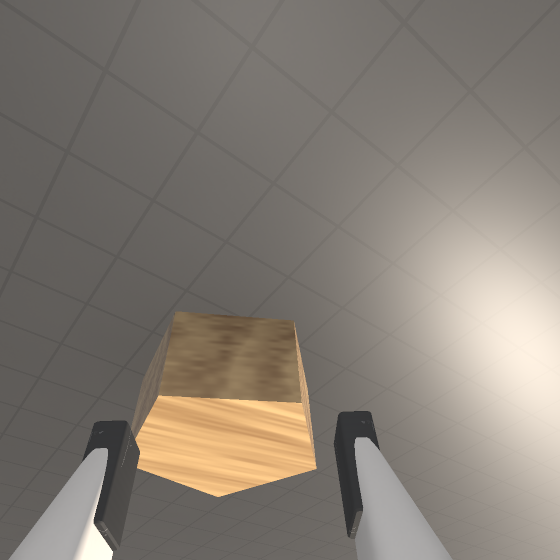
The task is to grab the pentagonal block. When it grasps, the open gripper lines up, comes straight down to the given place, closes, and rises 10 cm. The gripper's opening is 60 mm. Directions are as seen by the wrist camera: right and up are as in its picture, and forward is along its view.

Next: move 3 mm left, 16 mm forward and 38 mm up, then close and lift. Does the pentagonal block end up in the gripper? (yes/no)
no

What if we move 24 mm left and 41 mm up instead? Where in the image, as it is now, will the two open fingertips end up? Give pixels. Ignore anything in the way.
(53, 298) and (255, 292)

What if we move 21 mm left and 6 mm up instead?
(64, 416) and (265, 408)
